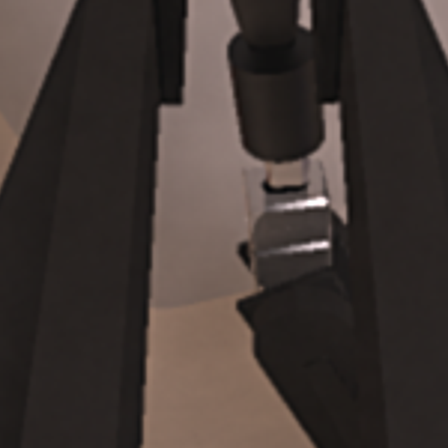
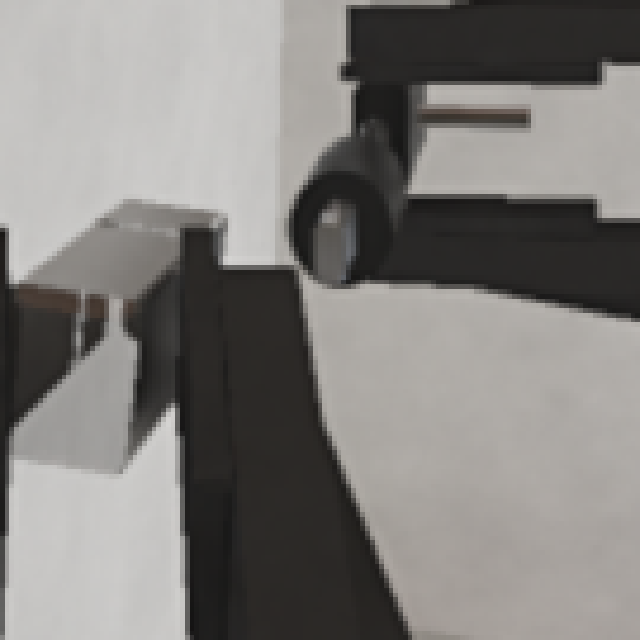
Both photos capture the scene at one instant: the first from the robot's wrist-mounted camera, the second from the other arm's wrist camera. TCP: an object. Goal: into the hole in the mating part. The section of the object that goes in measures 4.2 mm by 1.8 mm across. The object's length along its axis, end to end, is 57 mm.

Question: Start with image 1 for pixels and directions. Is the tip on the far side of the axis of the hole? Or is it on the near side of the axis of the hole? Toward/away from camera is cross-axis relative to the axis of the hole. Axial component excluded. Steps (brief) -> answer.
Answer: Image 1: tip at [288, 178], hole at [285, 183]
Image 2: tip at [329, 253], hole at [167, 277]
Let g be the gap along the axis, d the offset away from image 1's camera, and s the offset to the right in image 1
s ≈ 0.3 mm
In image 1 it looks 0.5 mm out along the axis: 0.63 g + 0.78 d = 0.5
In image 2 it looks 8.0 mm out along the axis: 0.29 g - 0.64 d - 0.71 s = 8.0
Solving: g = 10.7 mm, d = -8.0 mm
Final answer: near side
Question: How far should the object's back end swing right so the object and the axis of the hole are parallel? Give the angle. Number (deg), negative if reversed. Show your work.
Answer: Tip at [288, 178]
20 mm back along its center line: [269, 29]
If it were straight, that would be at [280, 31]
The difference has a component of 10.7 px left
At about 11.65 px/mm, that's 10.7 / 11.65 = 0.9 mm
Its back end leans asin(0.9 / 20) = 3° that way, so its tip points right
Final answer: 3
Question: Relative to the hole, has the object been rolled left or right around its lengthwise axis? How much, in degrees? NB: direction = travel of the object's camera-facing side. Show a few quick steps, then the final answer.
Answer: Across its tip, its midline runs from [267, 180] to [310, 176]
Matched to the hole, that would run from [267, 182] to [309, 175]
So it's rolled about 7° left
Final answer: left, 7°
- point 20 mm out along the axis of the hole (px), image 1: [277, 51]
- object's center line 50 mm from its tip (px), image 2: [395, 108]
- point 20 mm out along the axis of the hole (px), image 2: [229, 214]
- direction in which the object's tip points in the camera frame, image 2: [-0.22, 0.19, -0.96]
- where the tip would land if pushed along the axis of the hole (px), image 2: [305, 290]
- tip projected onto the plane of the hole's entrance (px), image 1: [292, 242]
